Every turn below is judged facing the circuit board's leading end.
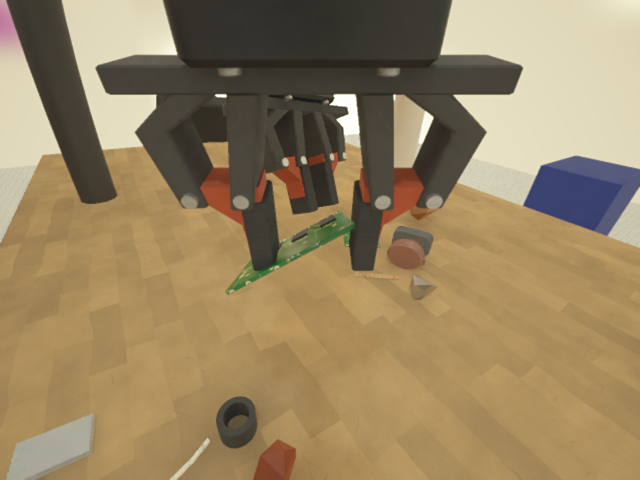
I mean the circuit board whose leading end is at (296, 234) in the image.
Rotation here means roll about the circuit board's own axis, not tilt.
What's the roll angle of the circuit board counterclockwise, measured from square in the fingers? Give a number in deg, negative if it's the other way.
-28
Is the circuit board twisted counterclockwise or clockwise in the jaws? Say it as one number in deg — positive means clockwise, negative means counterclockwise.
28
